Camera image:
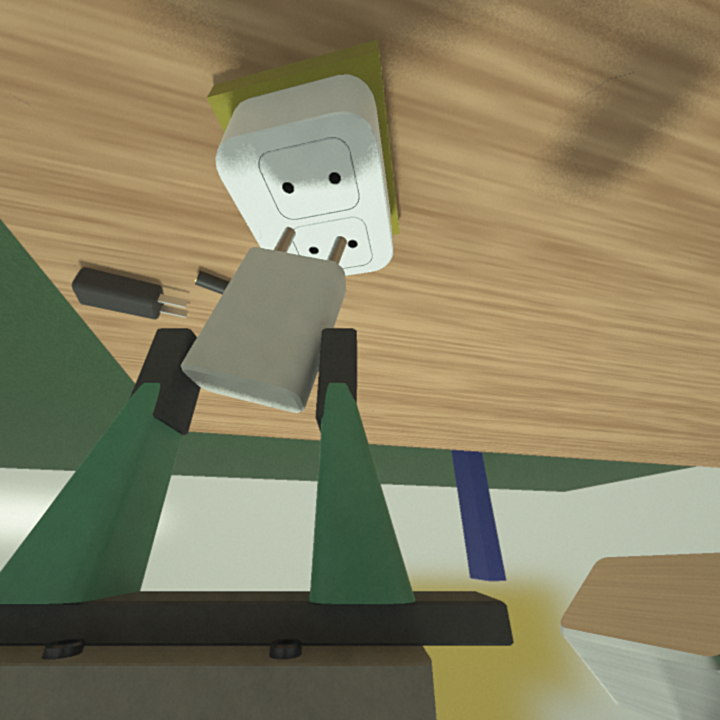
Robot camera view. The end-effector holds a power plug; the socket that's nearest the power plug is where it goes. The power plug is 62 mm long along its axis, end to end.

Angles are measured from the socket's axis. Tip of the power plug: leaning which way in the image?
Right
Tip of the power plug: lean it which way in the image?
Left
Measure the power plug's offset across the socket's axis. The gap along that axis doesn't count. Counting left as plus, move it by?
4.0 mm
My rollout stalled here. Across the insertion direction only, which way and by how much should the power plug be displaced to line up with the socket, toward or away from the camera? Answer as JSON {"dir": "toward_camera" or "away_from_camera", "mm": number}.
{"dir": "toward_camera", "mm": 2.3}
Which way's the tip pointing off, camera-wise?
Toward the camera.
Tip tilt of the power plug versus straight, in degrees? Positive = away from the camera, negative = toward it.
-6°
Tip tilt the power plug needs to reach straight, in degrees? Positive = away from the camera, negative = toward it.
+6°
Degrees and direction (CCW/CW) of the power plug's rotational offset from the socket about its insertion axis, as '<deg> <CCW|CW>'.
12 CW
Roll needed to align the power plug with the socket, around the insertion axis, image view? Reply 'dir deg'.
ccw 12
